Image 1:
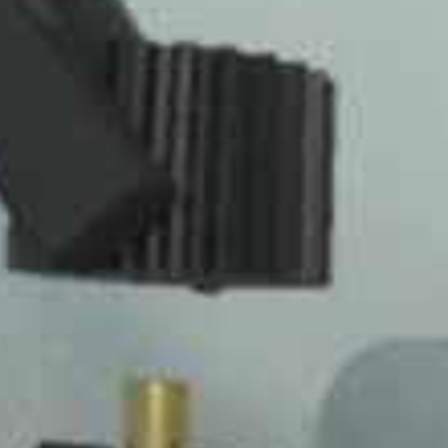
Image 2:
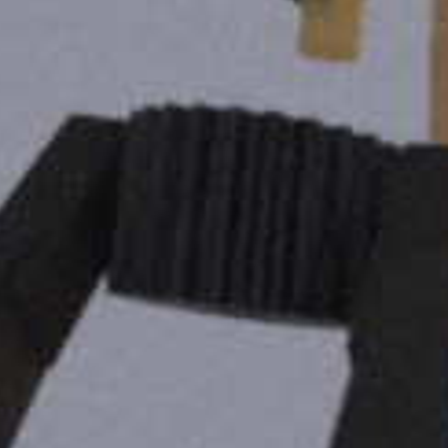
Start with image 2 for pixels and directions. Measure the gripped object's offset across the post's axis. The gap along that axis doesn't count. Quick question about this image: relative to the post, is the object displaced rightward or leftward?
It's displaced leftward.

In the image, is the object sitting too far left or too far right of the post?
Left

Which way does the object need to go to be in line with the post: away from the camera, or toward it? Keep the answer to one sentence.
It needs to go toward the camera.

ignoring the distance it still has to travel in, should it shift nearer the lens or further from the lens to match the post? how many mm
nearer the lens, 5.0 mm

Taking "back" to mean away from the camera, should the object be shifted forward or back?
forward
